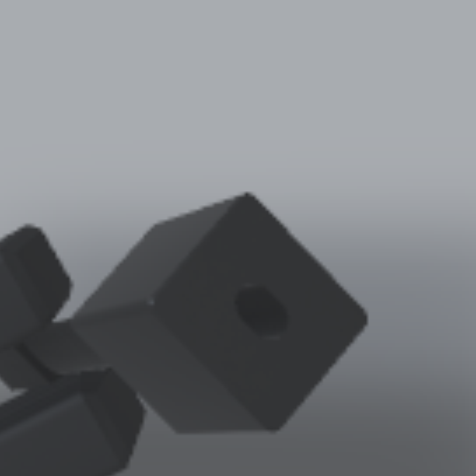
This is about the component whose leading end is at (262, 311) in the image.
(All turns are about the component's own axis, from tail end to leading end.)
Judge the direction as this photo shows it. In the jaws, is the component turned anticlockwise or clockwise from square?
Anticlockwise
